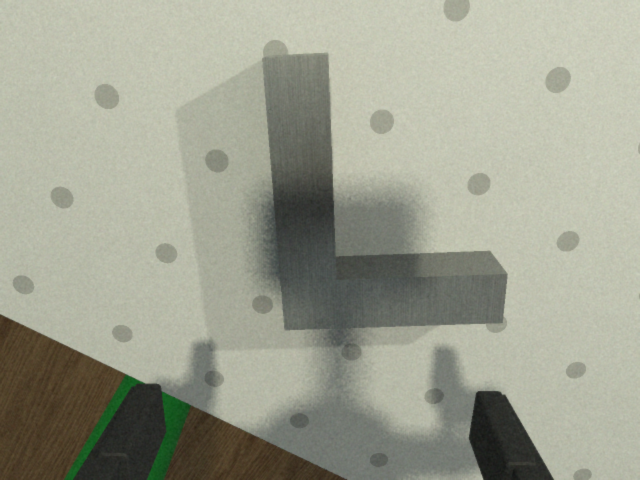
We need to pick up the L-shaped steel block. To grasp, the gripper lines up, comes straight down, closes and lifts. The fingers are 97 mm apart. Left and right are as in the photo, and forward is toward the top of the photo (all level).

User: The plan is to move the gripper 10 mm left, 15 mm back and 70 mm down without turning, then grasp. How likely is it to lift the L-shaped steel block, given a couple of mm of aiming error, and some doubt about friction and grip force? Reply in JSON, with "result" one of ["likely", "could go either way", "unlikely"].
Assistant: {"result": "unlikely"}

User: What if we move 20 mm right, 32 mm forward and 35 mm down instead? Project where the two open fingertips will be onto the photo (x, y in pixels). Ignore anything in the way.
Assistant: (237, 269) and (511, 275)

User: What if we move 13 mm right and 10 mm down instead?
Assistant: (213, 388) and (504, 394)
